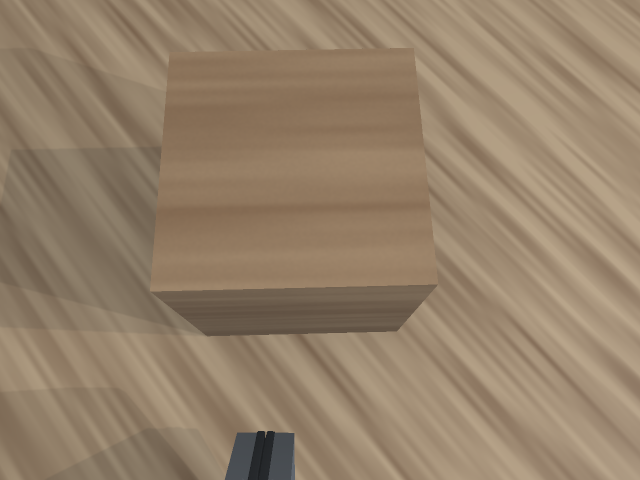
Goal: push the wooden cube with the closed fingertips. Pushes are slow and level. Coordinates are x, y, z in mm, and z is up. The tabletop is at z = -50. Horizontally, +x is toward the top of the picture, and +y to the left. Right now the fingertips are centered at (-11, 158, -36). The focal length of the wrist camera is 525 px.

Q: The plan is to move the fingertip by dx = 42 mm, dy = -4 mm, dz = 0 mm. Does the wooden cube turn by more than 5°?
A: No.
